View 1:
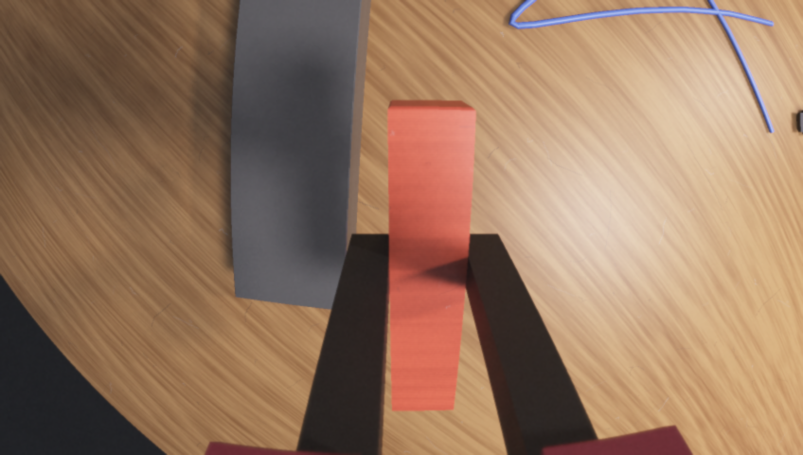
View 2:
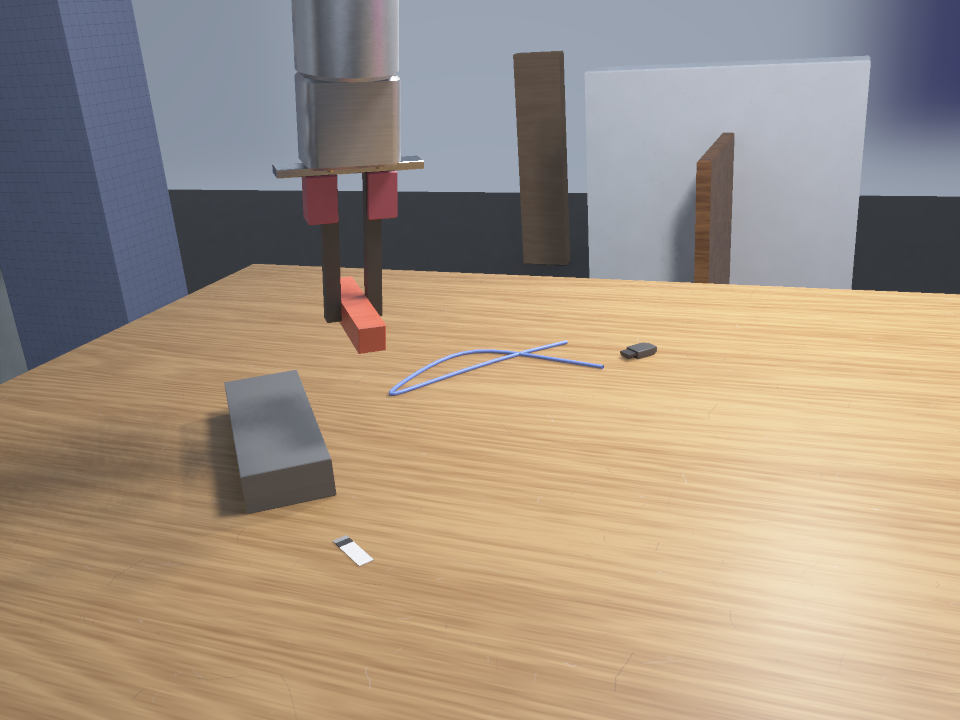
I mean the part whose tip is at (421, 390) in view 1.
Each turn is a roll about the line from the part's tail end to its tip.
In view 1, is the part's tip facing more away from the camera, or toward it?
Away
